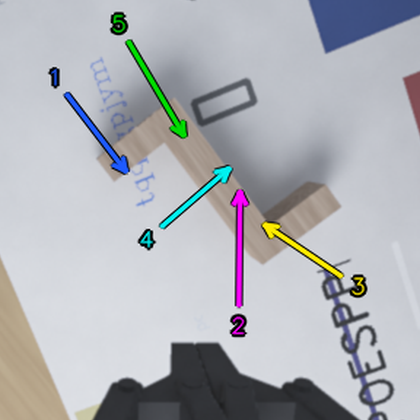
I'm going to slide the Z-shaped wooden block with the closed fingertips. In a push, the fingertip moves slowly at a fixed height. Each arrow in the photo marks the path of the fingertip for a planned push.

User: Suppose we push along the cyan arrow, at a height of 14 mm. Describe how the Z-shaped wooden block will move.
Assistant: It slides along with almost no turn.
